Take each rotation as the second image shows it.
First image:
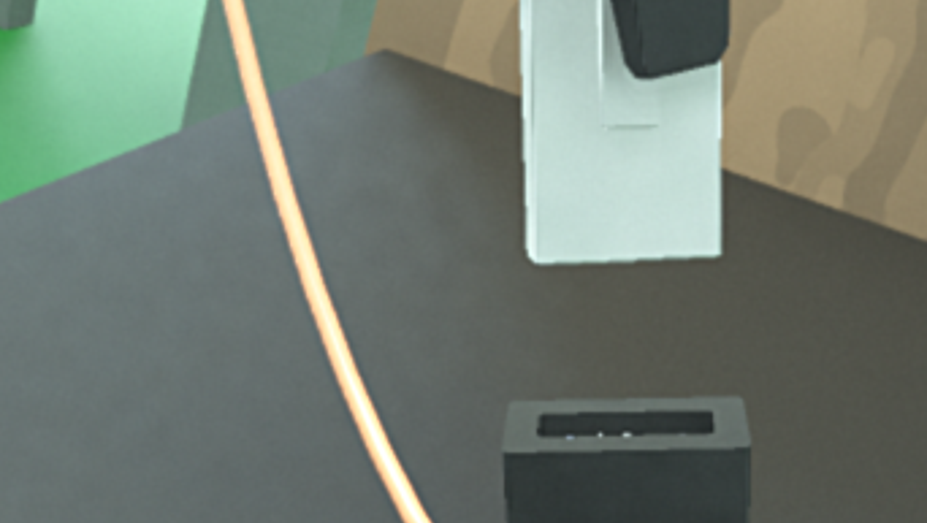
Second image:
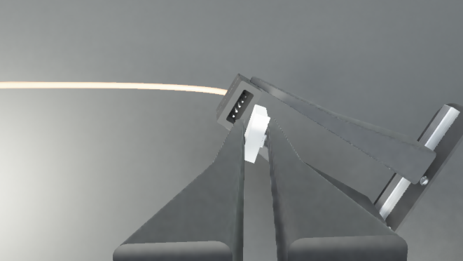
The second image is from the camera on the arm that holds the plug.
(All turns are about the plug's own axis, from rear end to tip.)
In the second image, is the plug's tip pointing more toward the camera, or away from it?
Away
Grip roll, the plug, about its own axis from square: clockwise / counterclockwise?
Clockwise
